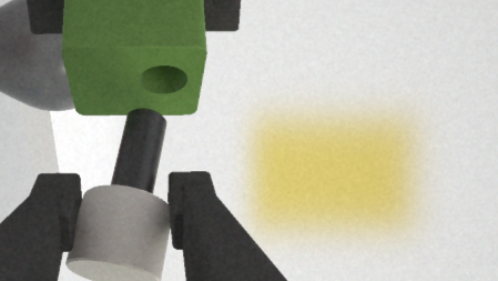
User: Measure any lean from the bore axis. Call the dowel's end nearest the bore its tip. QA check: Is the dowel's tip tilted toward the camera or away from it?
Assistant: The tip is tilted 2° away from the camera.

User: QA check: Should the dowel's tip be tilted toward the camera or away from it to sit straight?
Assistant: The tip should be tilted 2° toward the camera.

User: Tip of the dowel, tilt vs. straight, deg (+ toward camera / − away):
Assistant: -2°

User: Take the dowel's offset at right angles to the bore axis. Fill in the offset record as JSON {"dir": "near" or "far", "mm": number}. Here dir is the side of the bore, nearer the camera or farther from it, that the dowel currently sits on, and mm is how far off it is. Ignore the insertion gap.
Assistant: {"dir": "far", "mm": 6.0}

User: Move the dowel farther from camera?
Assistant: No

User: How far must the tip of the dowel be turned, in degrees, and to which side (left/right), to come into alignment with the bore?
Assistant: 11 degrees, left

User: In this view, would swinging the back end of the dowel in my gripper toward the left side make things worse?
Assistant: Yes

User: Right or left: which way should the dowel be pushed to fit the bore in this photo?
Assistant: It should be pushed to the right.
